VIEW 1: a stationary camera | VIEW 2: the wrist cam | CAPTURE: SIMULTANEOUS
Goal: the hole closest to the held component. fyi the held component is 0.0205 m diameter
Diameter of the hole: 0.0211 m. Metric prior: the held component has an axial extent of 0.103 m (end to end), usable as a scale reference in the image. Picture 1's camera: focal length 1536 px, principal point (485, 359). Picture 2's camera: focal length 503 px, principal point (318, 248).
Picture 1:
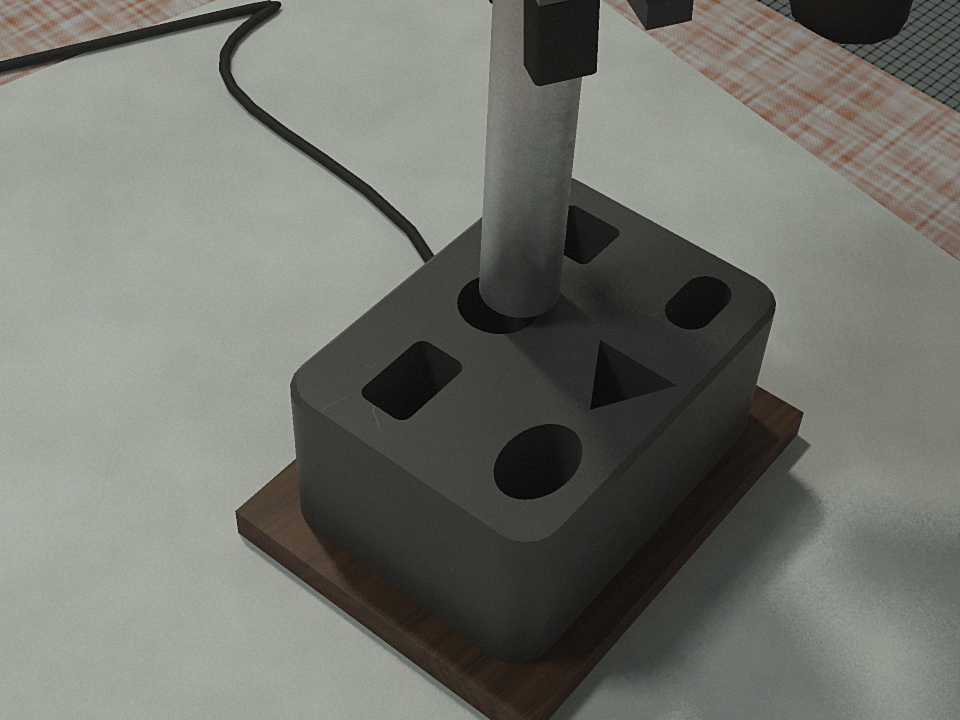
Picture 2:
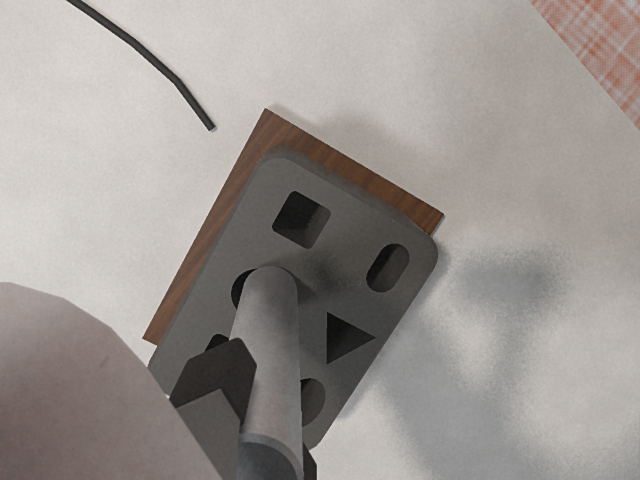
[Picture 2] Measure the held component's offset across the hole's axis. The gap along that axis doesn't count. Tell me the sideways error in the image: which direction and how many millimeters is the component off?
Right, 4.3 mm
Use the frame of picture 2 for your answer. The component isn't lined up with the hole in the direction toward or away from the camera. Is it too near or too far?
Too near
